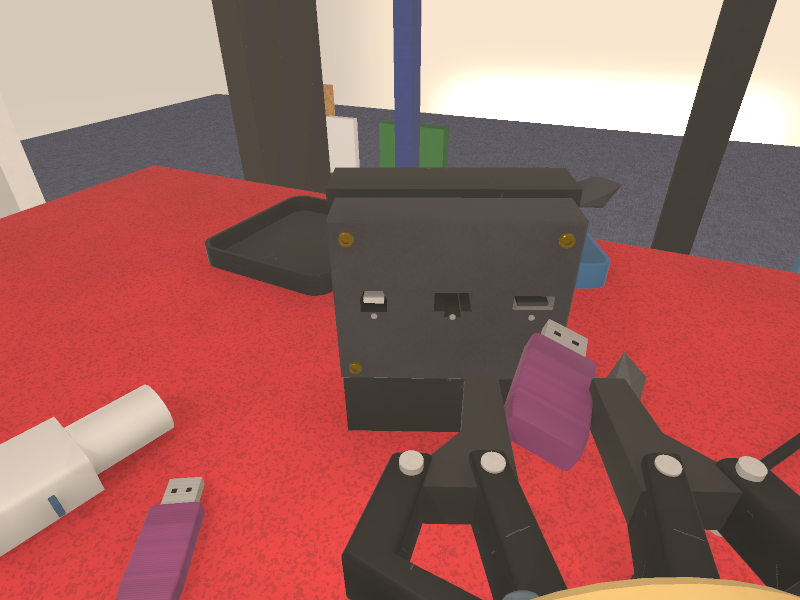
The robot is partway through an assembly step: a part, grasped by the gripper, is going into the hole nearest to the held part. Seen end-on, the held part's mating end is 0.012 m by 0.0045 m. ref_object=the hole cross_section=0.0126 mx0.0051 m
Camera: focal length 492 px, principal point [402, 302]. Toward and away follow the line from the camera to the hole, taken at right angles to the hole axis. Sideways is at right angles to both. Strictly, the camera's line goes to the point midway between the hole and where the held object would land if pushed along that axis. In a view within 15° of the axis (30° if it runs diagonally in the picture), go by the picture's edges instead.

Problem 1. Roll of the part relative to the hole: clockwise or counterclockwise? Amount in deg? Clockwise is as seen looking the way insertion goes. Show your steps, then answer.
Across its tip, its midline runs from [545, 324] to [584, 344]
Matched to the hole, that would run from [543, 329] to [586, 338]
So it's rolled about 19° clockwise
Final answer: Clockwise, 19°
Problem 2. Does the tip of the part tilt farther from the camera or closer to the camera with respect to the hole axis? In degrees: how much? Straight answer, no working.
Farther, 13°
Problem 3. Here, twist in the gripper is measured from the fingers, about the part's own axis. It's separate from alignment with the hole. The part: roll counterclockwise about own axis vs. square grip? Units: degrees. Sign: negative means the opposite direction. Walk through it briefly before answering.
Across its tip, its midline runs from [545, 324] to [584, 344]
Square in the fingers, that would run from [543, 330] to [586, 338]
So it's rolled about 20° clockwise
Final answer: -20
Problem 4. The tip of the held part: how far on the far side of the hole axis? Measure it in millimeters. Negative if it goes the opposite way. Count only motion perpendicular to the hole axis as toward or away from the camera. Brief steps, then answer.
Tip at [564, 334], hole at [533, 303]
Gap along the axis ≈ 16.1 mm
Pushed straight in, it lands at [551, 303]
Its miss has a component of 6.5 px farther from the camera
Scale that way ≈ 2.63 px/mm
Offset = 6.5 / 2.63 = 2.5 mm
Final answer: 2.5
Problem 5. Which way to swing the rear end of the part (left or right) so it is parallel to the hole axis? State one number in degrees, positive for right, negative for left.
17
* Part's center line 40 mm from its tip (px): [544, 424]
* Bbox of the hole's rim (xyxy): [512, 296, 555, 310]
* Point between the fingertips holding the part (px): [541, 395]
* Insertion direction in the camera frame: [0.03, -0.54, 0.84]
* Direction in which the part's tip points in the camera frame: [0.38, -0.44, 0.81]
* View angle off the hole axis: 35°
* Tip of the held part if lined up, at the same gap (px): [544, 333]
